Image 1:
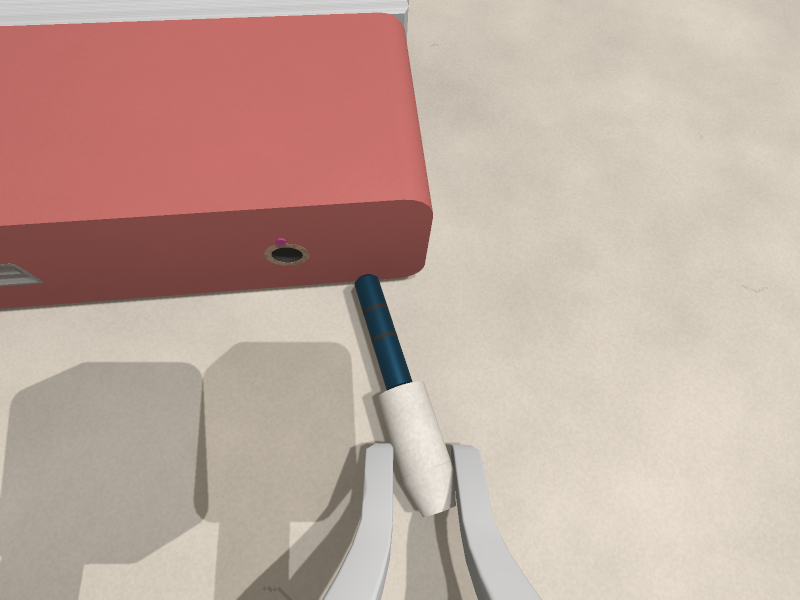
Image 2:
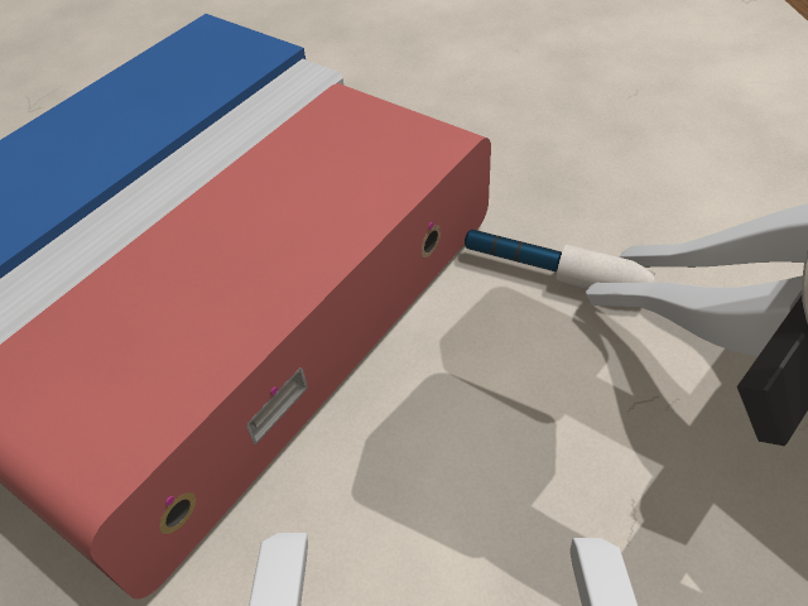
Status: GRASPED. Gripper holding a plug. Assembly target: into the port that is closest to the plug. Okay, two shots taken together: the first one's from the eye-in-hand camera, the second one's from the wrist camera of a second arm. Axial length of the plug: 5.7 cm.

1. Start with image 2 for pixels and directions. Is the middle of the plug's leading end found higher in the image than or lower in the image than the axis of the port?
Higher
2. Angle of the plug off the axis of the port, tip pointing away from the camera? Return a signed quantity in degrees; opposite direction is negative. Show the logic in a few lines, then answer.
If it were straight, the plug would be seen about 68° from end-on
It's seen about 76° from end-on
Its back end leans 76 - 68 = 8° away from the camera, so its tip points towards the camera
Answer: -8
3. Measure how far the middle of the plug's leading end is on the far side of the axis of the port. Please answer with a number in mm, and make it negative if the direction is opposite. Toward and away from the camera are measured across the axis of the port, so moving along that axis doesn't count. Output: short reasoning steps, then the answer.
Image 2: tip at (466, 238), port at (431, 241)
Image 1: tip at (365, 278), port at (287, 255)
Let g be the gap along the axis, d the offset away from image 2's camera, and s the offset downward in image 2
s ≈ -5.2 mm
In image 2 it looks 9.7 mm out along the axis: 0.91 g + 0.41 d + 0.01 s = 9.7
In image 1 it looks 19.3 mm across the axis (right is positive): 0.78 d - 0.63 s = 19.3
Solving: g = 1.5 mm, d = 20.5 mm
Answer: 20.5
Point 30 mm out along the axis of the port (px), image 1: (287, 384)
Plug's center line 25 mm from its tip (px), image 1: (394, 370)
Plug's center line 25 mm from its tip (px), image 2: (545, 258)
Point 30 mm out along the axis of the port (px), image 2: (523, 283)
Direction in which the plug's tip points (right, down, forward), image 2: [-0.92, -0.27, 0.30]
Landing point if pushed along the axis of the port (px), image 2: (463, 236)
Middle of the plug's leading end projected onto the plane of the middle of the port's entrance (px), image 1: (364, 273)
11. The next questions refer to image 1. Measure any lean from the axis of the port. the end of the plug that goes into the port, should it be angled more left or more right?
right
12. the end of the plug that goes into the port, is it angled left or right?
left
